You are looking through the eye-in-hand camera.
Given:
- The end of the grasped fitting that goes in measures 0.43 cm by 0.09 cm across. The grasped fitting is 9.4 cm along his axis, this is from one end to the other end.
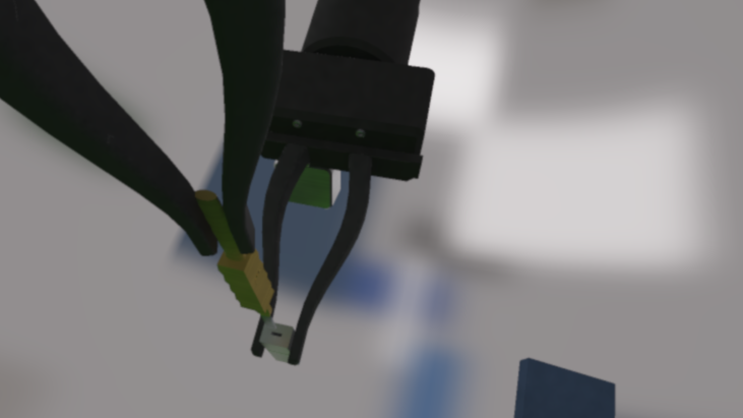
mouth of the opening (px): (276, 334)
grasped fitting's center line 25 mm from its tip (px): (260, 305)
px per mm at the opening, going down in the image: 2.2
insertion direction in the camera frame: [0.05, 0.42, 0.91]
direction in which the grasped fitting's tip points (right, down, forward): [0.07, 0.51, 0.85]
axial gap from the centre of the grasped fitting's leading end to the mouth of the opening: 0.64 cm
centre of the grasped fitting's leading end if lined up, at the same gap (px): (274, 330)
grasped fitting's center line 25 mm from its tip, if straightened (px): (261, 311)
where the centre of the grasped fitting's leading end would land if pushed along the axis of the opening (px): (274, 331)

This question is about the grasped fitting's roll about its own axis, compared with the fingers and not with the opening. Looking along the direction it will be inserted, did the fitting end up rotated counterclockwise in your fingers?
No

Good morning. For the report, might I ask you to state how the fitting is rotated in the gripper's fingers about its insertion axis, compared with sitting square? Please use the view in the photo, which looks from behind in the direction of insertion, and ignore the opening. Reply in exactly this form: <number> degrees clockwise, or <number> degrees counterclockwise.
21 degrees clockwise

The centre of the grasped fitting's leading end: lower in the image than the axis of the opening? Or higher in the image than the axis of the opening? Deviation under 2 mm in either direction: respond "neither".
neither

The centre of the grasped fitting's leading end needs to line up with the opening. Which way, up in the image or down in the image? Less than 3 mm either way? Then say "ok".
ok

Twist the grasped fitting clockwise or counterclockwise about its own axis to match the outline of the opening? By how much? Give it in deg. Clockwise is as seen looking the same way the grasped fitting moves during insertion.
4° counterclockwise

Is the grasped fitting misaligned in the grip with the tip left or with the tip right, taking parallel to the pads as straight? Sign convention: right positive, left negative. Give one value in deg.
+4

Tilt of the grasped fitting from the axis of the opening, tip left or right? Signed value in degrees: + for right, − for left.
+1

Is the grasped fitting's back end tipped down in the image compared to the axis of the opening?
no
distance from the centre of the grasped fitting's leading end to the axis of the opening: 0.14 cm
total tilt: 6°
